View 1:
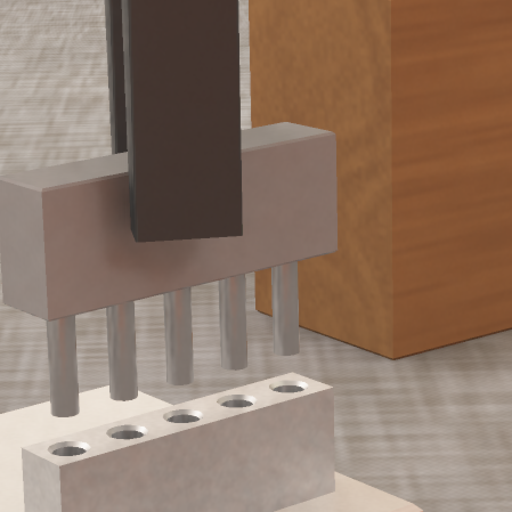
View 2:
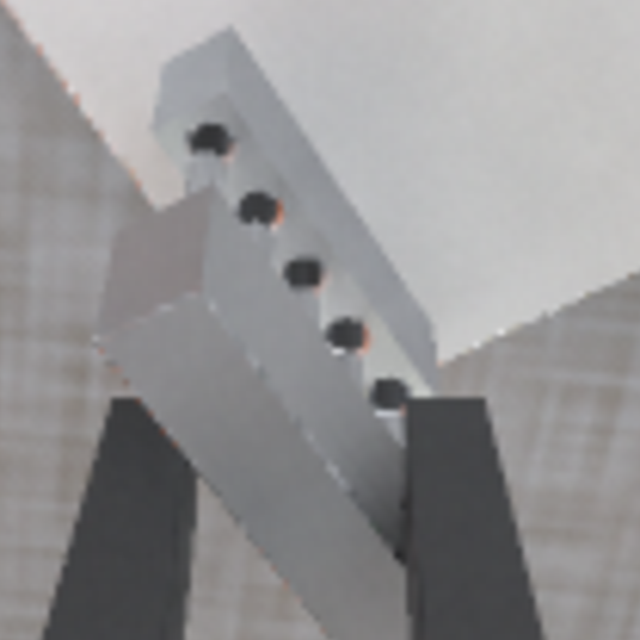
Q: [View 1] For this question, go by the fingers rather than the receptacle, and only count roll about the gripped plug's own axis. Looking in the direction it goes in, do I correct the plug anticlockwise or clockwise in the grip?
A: clockwise
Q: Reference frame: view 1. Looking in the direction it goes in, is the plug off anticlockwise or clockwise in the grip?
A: anticlockwise
